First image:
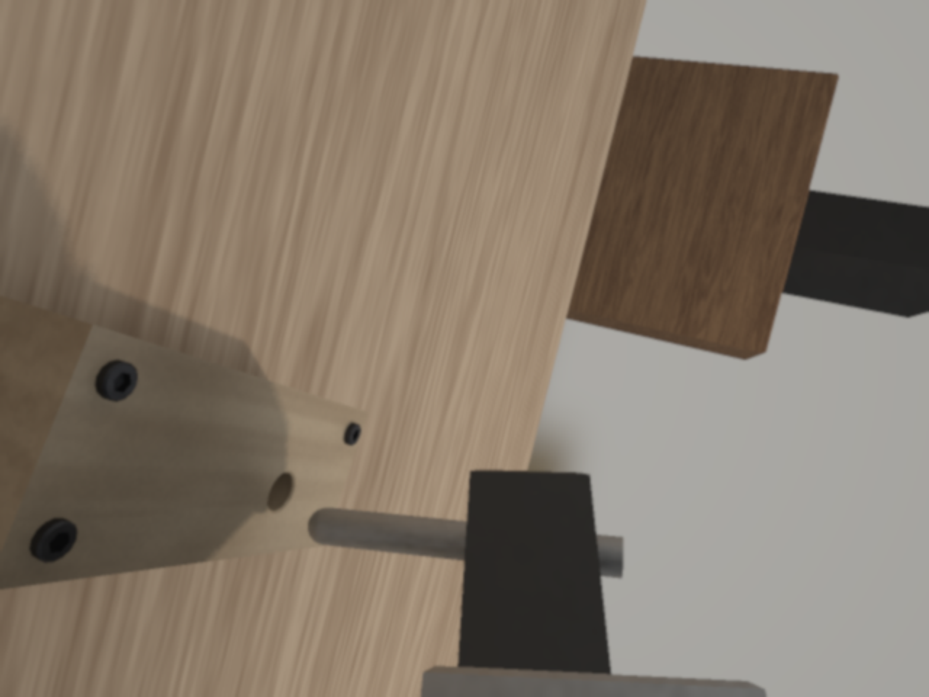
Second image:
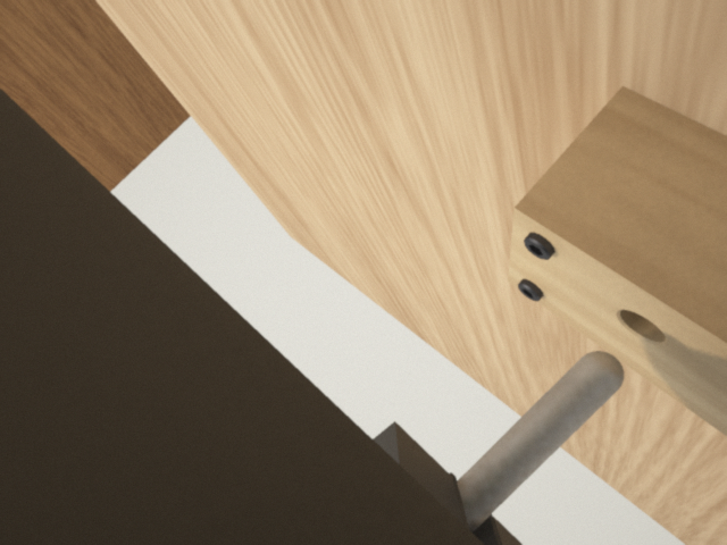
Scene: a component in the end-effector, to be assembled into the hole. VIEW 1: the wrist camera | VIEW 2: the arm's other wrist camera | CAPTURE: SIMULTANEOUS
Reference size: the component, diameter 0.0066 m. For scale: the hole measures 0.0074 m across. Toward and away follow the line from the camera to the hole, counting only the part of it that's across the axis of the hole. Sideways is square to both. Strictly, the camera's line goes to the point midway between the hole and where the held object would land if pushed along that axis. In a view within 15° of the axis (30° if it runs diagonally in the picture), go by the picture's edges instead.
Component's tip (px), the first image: [309, 524]
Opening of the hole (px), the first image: [281, 492]
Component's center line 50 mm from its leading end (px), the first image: [591, 554]
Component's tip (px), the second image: [615, 357]
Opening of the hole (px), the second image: [640, 327]
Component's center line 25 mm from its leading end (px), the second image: [494, 477]
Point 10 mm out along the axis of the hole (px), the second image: [601, 377]
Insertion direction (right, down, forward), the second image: [0.67, -0.72, 0.15]
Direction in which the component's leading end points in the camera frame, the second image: [0.68, -0.73, -0.09]
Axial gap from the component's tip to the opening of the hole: 7.4 mm
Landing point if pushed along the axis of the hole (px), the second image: [645, 320]
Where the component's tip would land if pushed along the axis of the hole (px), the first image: [275, 510]

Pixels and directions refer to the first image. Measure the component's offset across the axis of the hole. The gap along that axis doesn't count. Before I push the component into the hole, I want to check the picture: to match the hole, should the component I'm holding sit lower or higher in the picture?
higher

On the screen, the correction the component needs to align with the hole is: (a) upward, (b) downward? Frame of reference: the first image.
(a) upward

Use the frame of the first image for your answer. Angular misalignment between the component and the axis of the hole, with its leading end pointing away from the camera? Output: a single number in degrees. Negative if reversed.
-4

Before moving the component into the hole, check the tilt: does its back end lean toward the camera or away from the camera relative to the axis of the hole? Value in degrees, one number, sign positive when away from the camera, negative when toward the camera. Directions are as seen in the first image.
4

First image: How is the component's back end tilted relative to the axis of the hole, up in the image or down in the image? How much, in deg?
Up, 14°

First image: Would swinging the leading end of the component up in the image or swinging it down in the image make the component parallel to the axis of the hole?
Up
